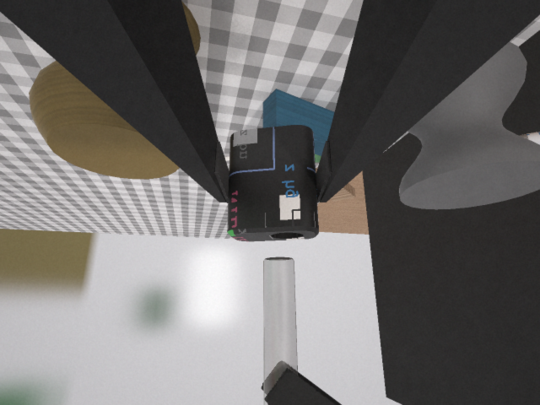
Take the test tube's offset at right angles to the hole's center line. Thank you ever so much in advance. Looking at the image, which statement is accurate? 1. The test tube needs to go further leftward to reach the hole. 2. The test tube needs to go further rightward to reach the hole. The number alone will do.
2

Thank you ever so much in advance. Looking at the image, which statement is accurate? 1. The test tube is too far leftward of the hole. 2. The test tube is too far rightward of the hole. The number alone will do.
1
